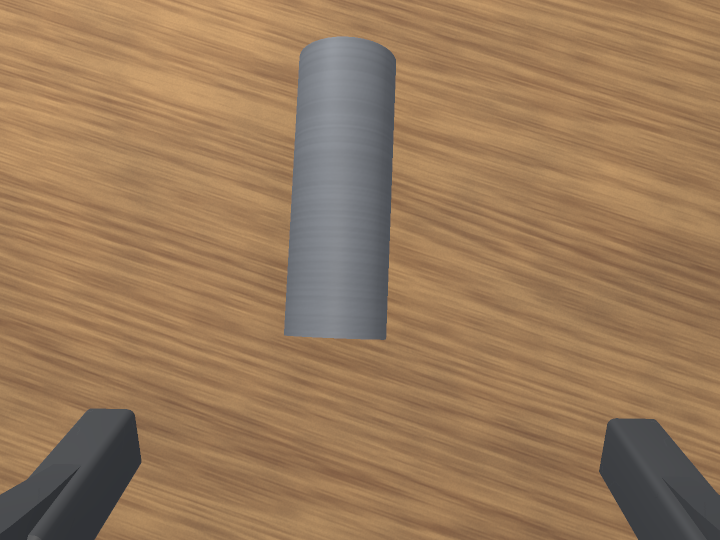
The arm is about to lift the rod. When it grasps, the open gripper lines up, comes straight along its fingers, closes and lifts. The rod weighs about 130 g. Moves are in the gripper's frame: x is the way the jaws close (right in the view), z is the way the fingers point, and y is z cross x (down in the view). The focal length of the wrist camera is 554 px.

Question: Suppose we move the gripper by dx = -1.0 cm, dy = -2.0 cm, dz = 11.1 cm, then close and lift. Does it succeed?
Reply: No.
